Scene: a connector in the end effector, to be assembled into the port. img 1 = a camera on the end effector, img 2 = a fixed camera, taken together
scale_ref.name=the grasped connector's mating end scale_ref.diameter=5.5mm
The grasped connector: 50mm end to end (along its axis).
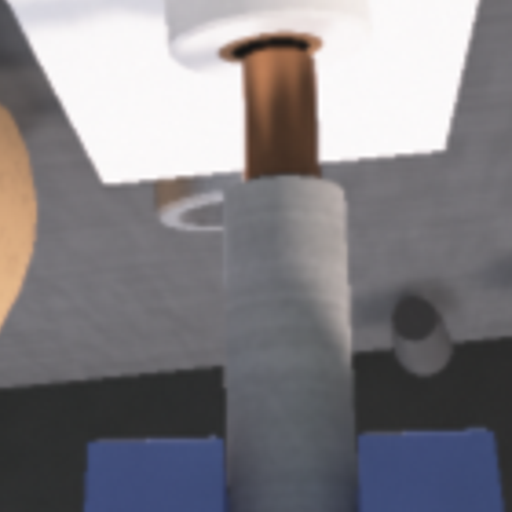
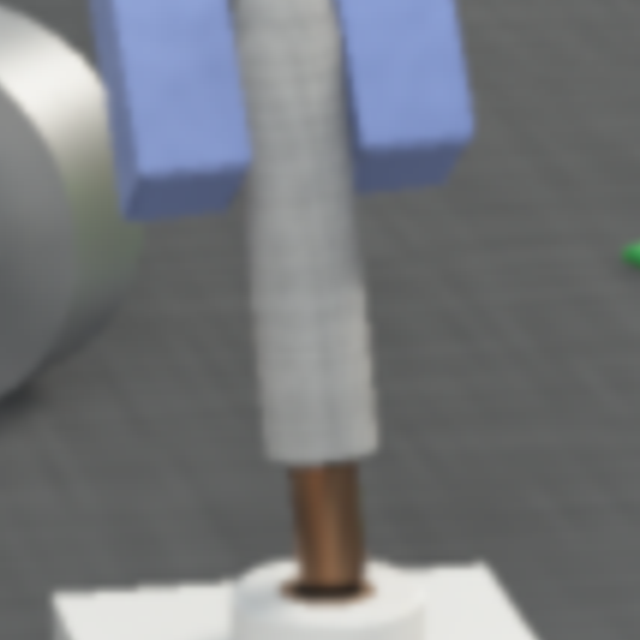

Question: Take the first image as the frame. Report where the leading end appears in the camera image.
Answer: (278, 53)

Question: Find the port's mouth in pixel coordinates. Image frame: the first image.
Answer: (270, 48)

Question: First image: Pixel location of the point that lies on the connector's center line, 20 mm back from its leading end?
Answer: (287, 319)

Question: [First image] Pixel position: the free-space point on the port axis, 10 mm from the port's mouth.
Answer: (284, 181)

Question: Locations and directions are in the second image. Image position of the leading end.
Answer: (334, 584)

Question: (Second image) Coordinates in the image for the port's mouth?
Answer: (327, 589)

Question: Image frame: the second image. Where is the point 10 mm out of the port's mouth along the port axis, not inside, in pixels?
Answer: (326, 469)

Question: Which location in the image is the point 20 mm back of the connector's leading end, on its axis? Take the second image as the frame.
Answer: (311, 336)

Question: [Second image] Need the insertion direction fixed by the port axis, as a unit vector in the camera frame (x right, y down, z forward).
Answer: [0.03, 0.95, 0.30]

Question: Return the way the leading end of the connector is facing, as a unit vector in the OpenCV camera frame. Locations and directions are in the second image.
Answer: [0.11, 0.97, 0.20]

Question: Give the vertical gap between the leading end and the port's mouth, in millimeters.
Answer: 0.4

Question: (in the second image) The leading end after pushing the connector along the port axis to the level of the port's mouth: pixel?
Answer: (334, 589)

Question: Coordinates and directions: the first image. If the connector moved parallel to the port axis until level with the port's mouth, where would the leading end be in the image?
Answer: (278, 48)

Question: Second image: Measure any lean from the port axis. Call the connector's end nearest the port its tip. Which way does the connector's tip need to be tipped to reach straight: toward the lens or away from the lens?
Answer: Away from the lens, by 5°.

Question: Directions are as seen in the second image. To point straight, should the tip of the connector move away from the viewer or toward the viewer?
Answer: away

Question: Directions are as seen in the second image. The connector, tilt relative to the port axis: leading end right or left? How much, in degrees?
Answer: 5° right
